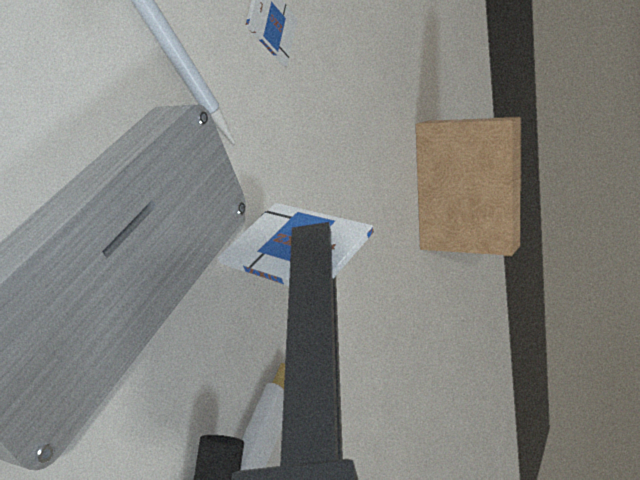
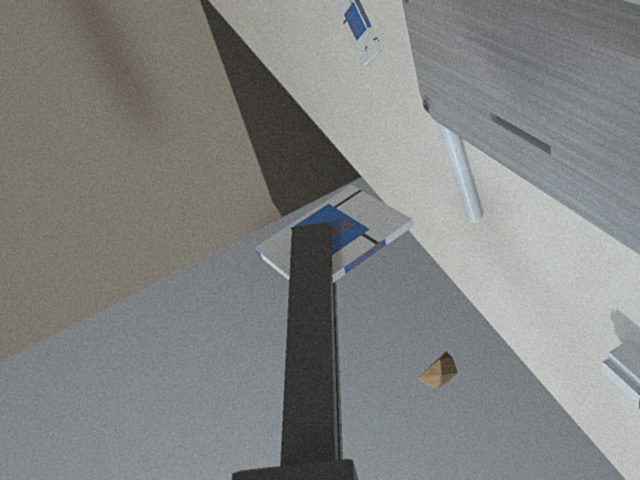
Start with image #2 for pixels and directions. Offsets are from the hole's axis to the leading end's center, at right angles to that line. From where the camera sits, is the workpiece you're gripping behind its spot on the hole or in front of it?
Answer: Behind

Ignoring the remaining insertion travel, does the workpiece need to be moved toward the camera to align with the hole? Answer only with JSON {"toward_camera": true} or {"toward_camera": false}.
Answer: {"toward_camera": true}

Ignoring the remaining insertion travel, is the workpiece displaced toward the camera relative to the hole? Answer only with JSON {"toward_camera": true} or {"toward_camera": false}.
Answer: {"toward_camera": false}

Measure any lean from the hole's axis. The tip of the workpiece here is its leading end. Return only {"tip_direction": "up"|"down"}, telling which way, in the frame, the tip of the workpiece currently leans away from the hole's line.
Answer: {"tip_direction": "up"}

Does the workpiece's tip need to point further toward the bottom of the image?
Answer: Yes

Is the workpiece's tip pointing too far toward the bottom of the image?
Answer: No

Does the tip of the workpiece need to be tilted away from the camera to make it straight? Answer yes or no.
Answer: no

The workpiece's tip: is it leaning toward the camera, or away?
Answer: away

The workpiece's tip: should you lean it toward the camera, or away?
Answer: toward
